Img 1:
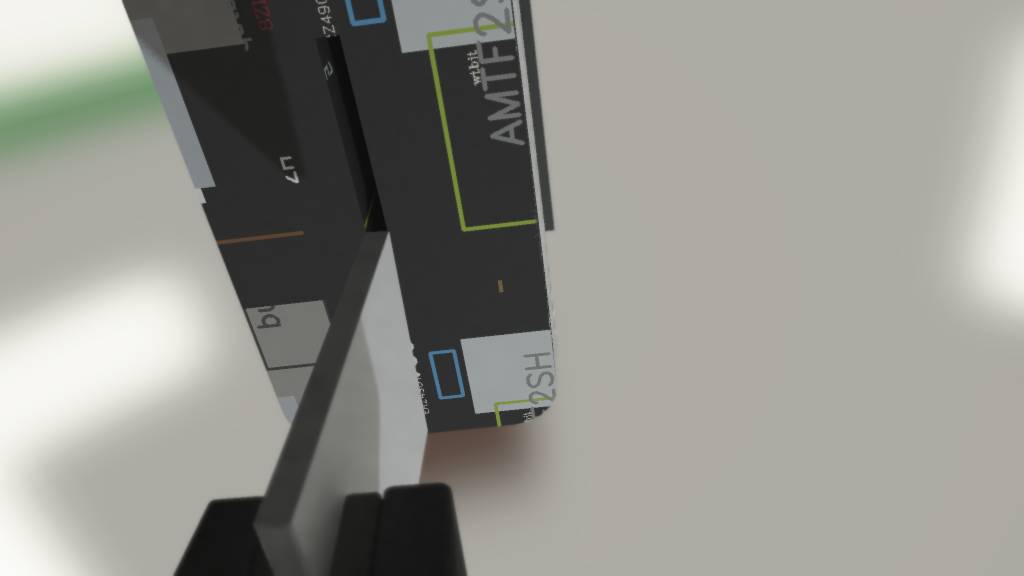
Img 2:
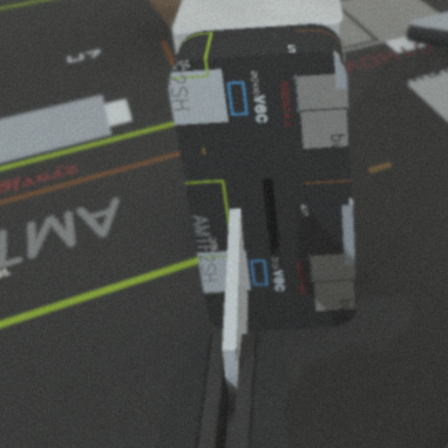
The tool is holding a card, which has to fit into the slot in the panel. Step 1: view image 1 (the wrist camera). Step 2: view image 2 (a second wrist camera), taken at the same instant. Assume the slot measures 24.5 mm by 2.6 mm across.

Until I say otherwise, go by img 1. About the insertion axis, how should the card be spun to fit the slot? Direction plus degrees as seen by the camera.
CCW 2°

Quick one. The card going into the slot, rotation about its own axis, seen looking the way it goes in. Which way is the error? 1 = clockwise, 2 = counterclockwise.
1

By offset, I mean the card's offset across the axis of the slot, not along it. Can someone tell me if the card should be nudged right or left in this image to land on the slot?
It should be nudged left.

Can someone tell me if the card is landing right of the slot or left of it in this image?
It's landing right of it.

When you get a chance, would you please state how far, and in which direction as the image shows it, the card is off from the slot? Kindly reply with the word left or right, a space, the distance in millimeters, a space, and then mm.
right 9.6 mm

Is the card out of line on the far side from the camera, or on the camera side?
On the far side from the camera, 7.9 mm.

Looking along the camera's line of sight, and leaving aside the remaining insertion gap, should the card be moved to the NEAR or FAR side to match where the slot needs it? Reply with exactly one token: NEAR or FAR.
NEAR

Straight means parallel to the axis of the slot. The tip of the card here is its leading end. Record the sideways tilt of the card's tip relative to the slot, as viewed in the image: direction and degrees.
Right, 2°

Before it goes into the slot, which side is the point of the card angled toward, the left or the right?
It's angled toward the right.

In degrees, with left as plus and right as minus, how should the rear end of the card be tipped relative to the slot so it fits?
-2°
